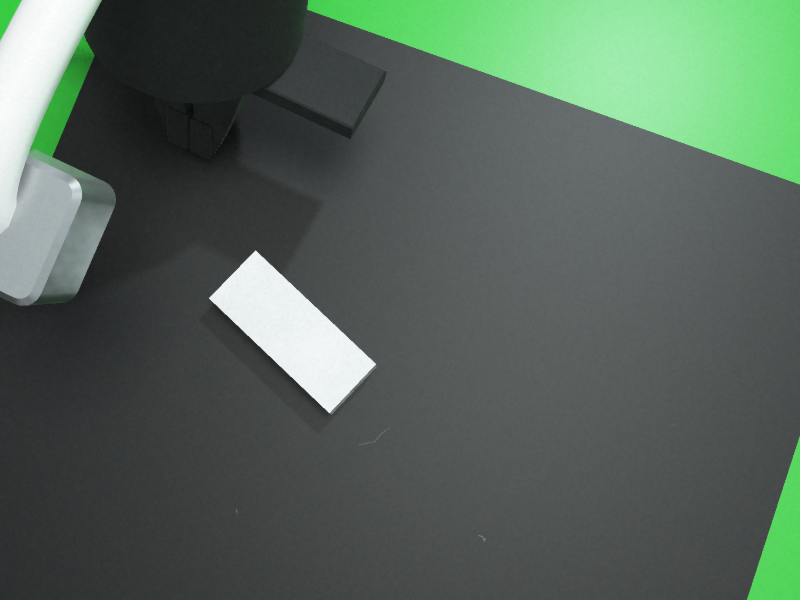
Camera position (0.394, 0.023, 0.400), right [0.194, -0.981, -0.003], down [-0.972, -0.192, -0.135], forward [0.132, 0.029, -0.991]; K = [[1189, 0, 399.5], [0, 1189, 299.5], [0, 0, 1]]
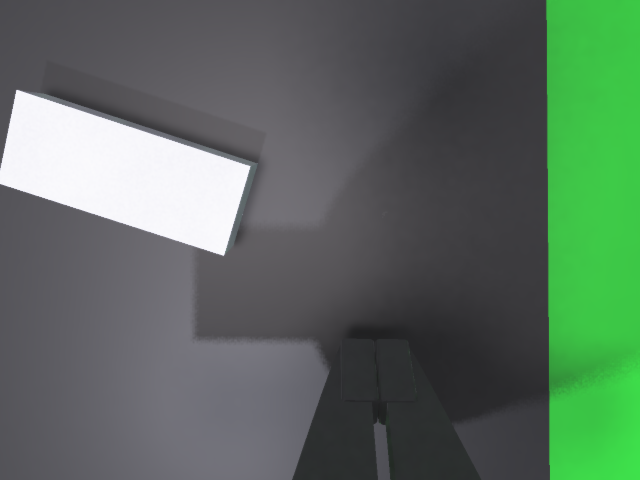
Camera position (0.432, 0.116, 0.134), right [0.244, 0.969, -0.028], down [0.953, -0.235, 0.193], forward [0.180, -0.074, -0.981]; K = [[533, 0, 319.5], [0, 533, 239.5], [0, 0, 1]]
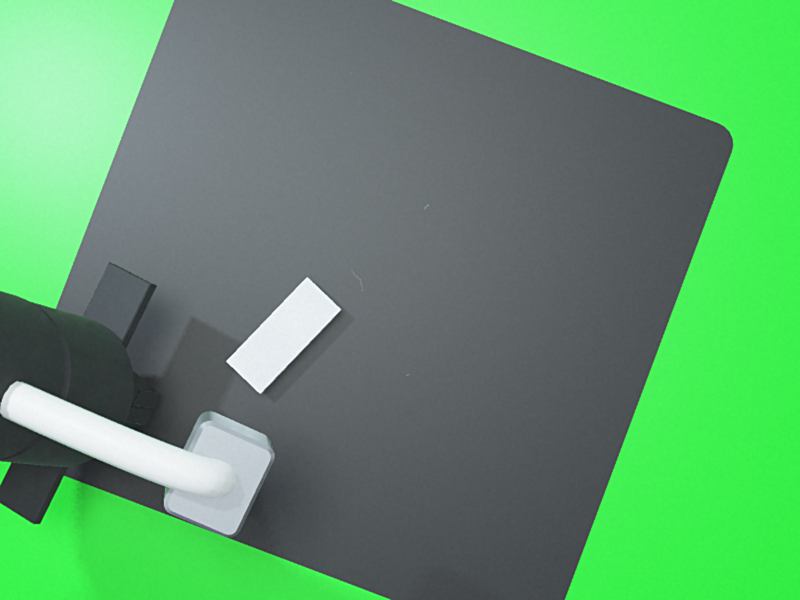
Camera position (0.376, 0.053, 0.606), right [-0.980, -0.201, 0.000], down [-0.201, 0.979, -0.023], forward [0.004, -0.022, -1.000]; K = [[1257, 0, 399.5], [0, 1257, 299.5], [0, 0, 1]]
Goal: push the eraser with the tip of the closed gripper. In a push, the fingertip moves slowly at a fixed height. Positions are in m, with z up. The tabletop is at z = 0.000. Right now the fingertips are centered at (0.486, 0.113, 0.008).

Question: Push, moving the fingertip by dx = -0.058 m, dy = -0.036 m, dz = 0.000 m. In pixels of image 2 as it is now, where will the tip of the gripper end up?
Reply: (169, 160)

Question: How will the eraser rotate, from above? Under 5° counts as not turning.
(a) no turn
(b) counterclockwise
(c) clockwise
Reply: b

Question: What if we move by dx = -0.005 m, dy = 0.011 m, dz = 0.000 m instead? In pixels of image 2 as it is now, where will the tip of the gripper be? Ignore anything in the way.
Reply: (410, 324)

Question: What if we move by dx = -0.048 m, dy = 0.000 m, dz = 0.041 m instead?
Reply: (324, 180)
